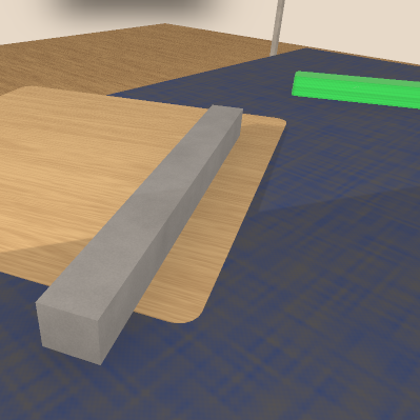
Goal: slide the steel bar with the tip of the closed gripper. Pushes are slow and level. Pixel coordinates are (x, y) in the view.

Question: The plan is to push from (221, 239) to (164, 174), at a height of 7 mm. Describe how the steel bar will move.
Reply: It slides along with almost no turn.
